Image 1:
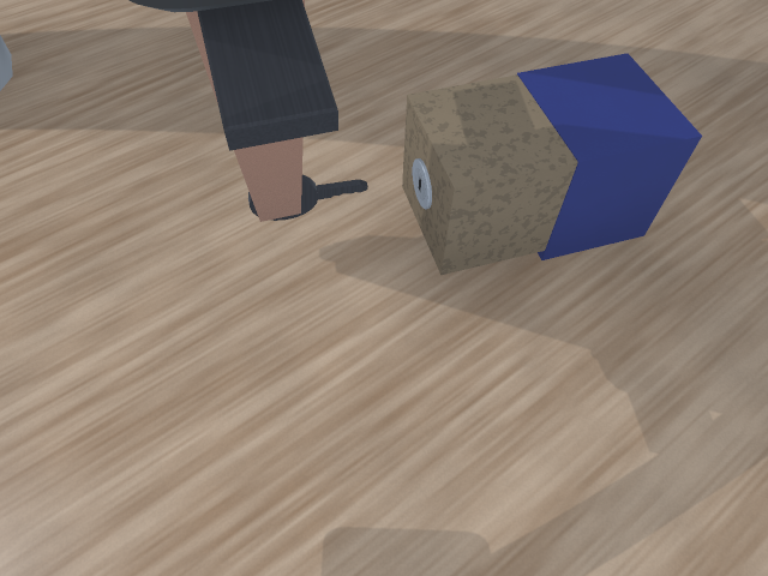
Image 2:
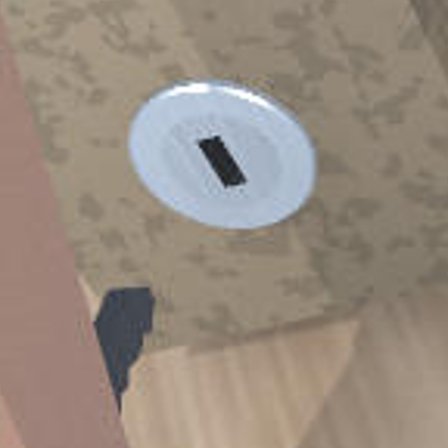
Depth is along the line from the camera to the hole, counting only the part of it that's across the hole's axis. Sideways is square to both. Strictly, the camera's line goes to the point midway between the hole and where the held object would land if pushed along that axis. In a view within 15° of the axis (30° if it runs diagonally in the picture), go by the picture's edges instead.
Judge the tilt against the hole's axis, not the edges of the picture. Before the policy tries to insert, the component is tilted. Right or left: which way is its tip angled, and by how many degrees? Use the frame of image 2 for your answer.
Right, 3 degrees

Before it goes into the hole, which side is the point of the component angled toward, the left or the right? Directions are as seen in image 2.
It's angled toward the right.

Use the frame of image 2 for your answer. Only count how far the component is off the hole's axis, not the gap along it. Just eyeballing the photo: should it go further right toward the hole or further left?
It should go further right.

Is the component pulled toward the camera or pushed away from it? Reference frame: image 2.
pushed

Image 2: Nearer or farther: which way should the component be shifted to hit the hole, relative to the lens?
Nearer

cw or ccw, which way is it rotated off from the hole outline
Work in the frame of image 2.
cw
